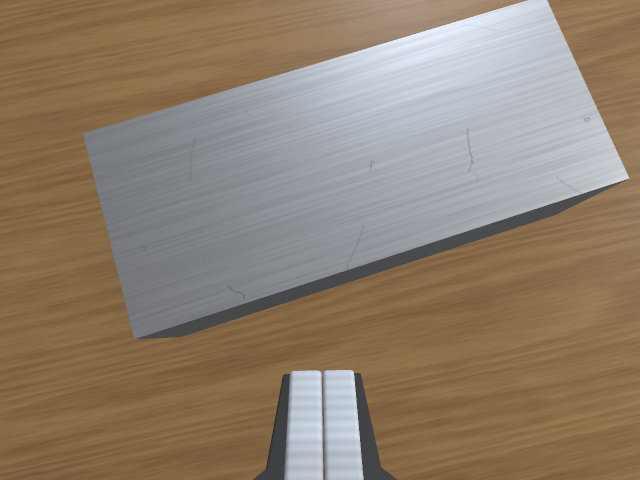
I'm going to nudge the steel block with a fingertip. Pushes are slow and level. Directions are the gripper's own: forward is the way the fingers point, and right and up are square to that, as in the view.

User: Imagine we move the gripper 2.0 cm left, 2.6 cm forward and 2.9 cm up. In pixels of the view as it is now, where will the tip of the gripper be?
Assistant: (240, 235)

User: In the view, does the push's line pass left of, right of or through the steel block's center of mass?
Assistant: Left of it

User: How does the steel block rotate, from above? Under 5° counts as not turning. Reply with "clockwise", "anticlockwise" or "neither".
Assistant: clockwise

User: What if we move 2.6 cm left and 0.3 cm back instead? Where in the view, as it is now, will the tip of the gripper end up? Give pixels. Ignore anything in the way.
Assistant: (208, 406)
